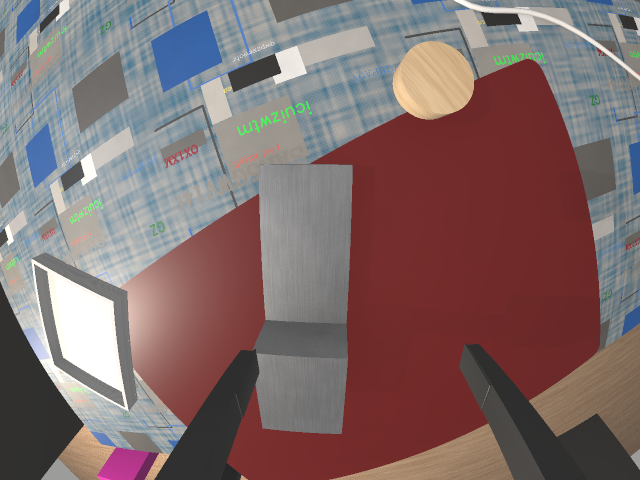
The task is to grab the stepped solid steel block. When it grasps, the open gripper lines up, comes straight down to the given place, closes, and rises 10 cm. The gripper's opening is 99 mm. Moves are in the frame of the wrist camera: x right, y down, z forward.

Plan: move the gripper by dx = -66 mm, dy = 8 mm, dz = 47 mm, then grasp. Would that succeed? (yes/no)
no

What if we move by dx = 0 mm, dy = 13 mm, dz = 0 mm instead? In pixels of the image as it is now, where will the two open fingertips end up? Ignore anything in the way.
(259, 384) and (458, 378)

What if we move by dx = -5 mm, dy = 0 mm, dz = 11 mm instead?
(253, 353) and (445, 349)

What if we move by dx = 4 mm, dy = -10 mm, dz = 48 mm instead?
(278, 317) and (435, 313)
